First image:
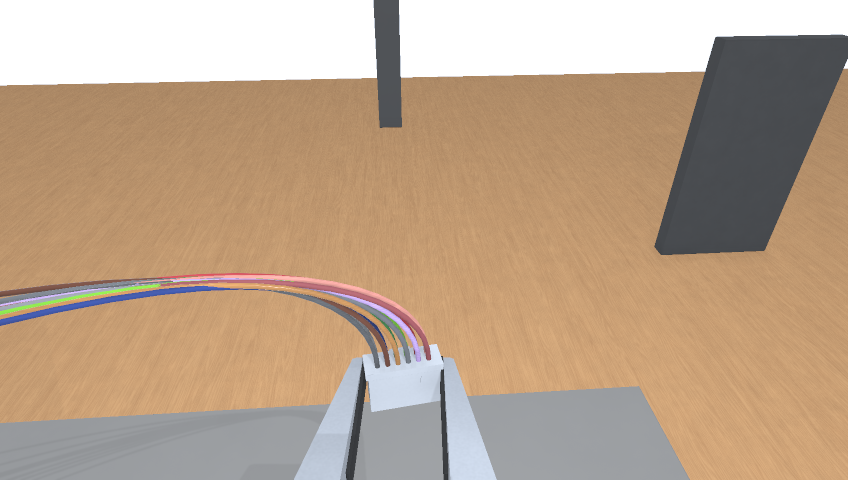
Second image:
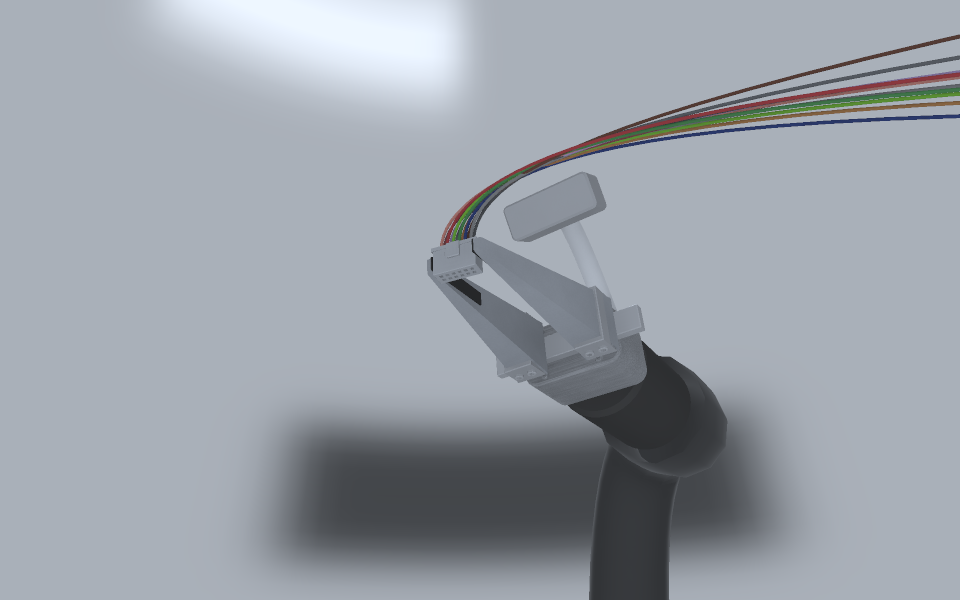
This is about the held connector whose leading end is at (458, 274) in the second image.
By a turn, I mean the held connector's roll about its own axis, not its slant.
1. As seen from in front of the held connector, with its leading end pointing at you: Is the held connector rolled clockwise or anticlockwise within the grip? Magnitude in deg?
11.7° clockwise
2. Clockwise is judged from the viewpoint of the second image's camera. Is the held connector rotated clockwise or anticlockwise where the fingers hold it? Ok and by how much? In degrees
11.7° clockwise
